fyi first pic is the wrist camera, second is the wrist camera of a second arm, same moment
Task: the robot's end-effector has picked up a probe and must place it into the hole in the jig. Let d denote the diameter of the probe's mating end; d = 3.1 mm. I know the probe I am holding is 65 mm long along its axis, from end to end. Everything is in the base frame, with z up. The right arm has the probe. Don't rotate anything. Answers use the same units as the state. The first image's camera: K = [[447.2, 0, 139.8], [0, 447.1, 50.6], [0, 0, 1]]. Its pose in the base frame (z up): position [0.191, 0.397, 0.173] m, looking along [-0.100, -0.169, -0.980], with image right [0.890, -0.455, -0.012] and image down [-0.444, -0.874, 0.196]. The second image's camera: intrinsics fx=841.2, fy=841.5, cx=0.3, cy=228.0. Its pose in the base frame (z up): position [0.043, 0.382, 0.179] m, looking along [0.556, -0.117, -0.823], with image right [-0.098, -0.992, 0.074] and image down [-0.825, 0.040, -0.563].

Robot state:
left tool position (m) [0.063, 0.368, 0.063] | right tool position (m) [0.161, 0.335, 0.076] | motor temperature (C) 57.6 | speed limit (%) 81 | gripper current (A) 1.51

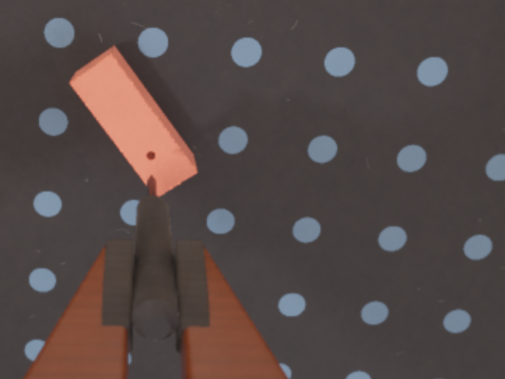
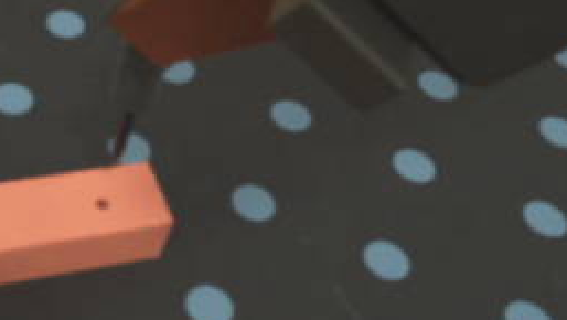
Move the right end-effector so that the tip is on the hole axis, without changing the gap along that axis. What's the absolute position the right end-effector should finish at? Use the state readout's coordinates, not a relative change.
[0.161, 0.335, 0.076]
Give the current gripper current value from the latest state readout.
1.51 A
